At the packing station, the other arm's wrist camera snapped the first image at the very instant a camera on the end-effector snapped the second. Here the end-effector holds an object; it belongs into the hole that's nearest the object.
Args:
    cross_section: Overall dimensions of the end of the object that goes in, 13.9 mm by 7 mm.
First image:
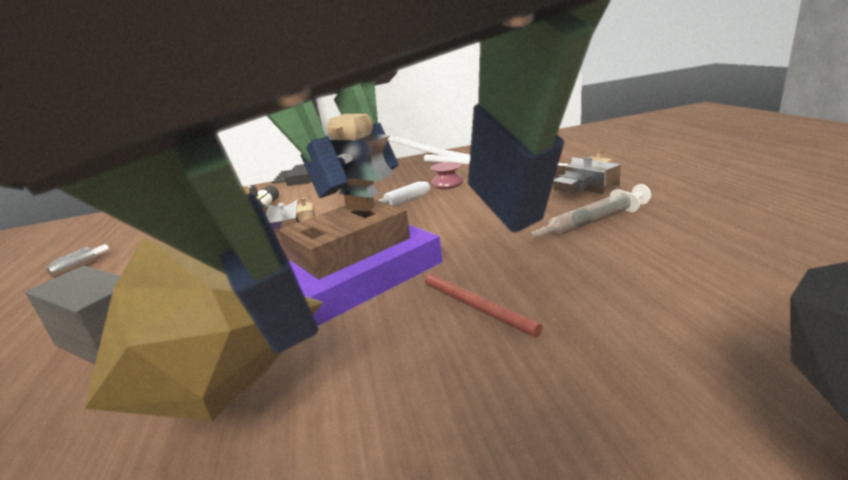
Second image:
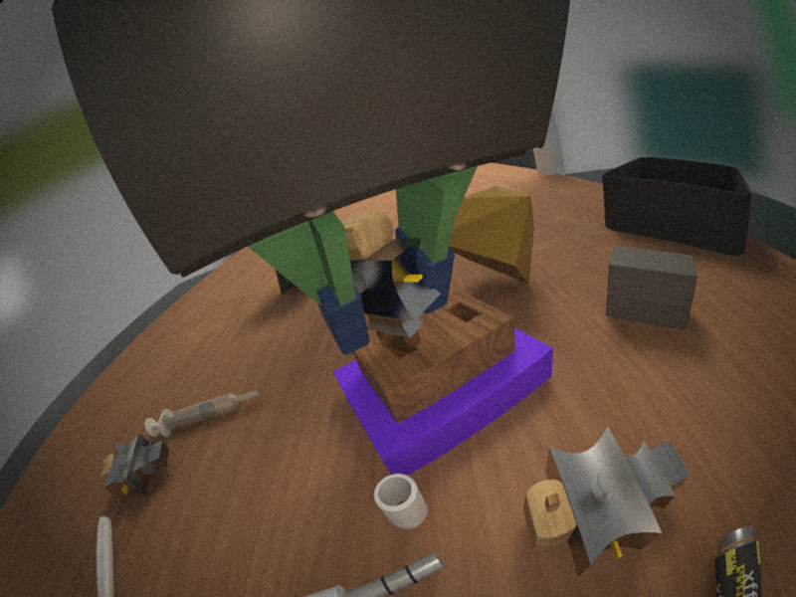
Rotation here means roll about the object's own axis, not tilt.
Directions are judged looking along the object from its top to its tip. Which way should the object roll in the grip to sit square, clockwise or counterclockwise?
Clockwise
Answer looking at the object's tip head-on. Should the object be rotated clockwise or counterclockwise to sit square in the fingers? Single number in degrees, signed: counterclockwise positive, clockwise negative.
+24
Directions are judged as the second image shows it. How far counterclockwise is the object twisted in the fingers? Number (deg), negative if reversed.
+24
